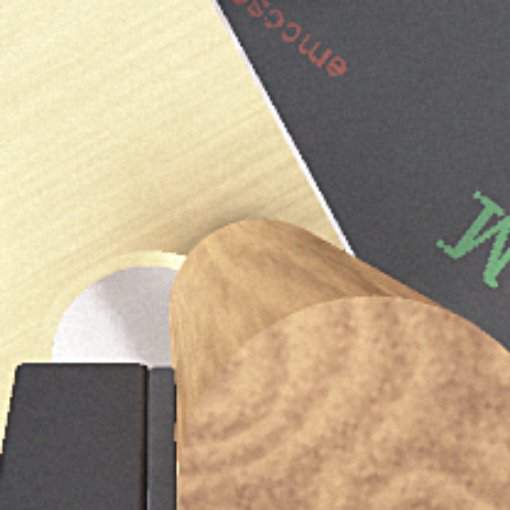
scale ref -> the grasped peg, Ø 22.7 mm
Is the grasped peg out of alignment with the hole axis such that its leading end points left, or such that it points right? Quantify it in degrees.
0 deg
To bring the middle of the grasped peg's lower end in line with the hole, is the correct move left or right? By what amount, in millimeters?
left, 14 mm
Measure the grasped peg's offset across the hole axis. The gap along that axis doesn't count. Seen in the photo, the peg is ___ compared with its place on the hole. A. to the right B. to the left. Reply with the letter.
A
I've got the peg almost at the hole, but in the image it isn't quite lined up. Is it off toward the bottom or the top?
top
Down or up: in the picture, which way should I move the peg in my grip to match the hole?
down
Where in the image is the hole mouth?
(149, 365)
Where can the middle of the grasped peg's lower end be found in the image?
(261, 311)
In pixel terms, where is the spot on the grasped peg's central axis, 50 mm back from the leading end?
(310, 389)
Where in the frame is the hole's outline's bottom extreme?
(149, 462)
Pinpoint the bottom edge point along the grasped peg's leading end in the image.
(261, 403)
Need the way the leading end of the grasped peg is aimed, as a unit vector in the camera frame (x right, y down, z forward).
[-0.02, -0.07, 1.00]
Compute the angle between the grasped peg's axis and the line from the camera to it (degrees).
9 deg
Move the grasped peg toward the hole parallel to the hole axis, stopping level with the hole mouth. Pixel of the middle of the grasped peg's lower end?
(256, 303)
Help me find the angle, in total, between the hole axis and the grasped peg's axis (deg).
0 deg
